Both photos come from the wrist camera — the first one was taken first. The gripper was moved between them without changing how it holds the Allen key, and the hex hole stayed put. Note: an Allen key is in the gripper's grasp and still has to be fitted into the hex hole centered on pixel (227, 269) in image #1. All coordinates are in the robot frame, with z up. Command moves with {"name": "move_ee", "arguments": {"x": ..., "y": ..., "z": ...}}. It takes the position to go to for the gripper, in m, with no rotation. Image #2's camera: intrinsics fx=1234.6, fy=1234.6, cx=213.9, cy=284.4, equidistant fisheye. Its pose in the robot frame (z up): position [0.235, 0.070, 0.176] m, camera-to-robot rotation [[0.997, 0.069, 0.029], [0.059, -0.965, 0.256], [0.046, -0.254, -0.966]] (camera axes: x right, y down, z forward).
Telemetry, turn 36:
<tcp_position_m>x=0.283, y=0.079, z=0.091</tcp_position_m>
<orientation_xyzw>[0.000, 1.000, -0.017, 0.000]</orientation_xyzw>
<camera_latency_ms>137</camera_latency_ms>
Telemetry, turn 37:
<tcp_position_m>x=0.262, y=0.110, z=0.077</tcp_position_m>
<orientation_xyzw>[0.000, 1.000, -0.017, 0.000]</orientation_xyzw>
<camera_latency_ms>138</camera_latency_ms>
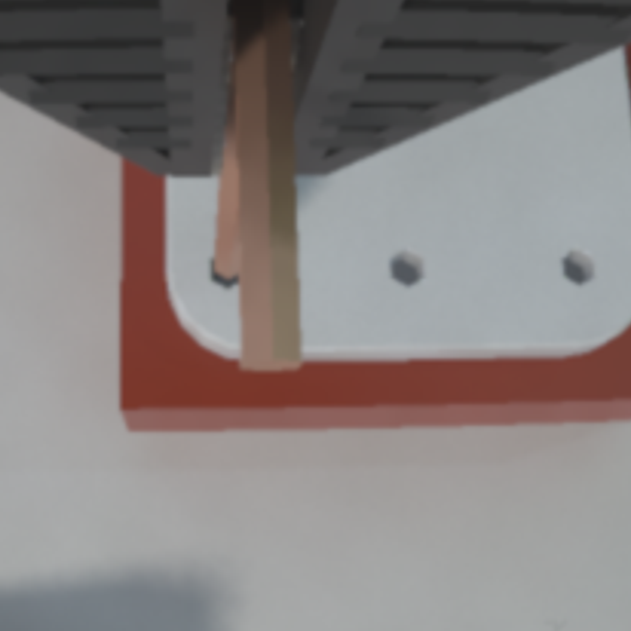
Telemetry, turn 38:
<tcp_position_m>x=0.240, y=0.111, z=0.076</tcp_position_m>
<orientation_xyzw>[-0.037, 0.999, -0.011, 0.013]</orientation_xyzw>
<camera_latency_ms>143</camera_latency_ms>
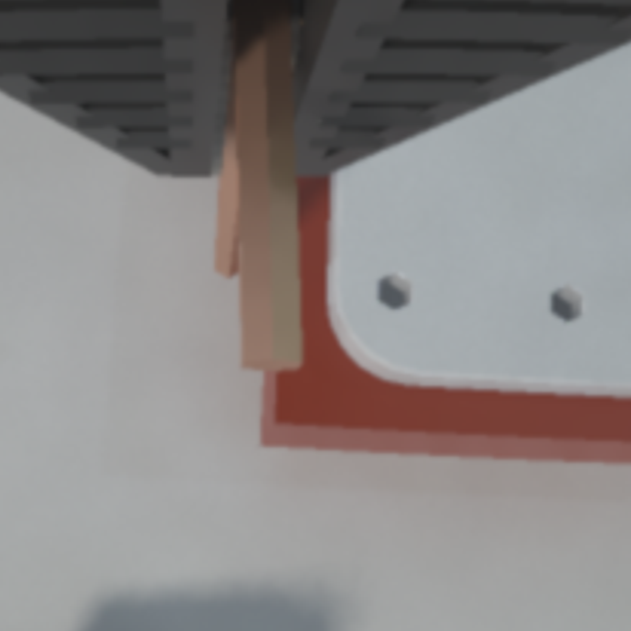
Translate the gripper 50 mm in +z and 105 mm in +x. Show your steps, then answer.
Now at x=0.240, y=0.111, z=0.076
Move by x=0.105, y=0.000, z=0.050
x: 0.240 + 0.105 = 0.345
y: 0.111 + 0.000 = 0.111
z: 0.076 + 0.050 = 0.126
Answer: {"name": "move_ee", "arguments": {"x": 0.345, "y": 0.111, "z": 0.126}}
